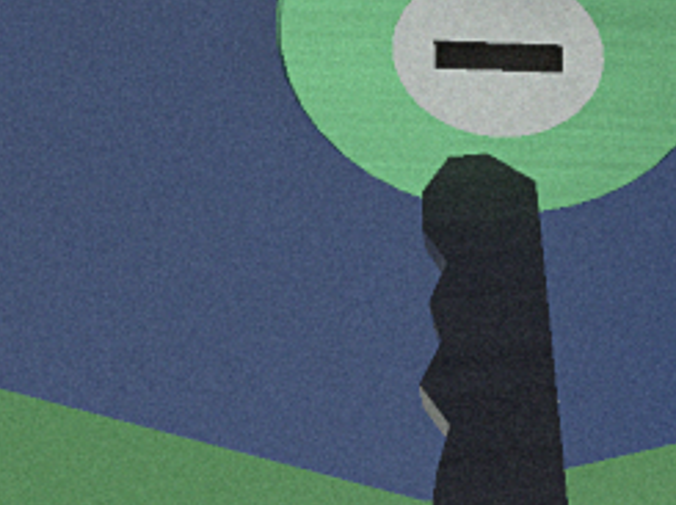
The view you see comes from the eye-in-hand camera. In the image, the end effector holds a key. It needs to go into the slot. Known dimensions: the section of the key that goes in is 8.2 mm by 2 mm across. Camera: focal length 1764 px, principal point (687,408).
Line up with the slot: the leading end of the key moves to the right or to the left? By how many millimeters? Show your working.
Leading end at (469,166), slot at (498,56)
Gap along the axis ≈ 11.1 mm
Pushed straight in, it lands at (478,56)
Its miss has a component of 19.8 px to the left
Scale that way ≈ 14.91 px/mm
Offset = 19.8 / 14.91 = 1.3 mm
Final answer: right, 1.3 mm
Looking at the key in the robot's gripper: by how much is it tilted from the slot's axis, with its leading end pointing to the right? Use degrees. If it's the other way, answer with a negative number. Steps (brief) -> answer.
Leading end at (469,166)
20 mm back along its center line: (485,406)
If it were straight, that would be at (450,406)
The difference has a component of 34.7 px to the right
At about 17.9 px/mm, that's 34.7 / 17.9 = 1.9 mm
Its back end leans asin(1.9 / 20) = 5° that way, so its leading end points to the left
Final answer: -5
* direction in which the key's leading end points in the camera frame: [-0.12, -0.76, 0.64]
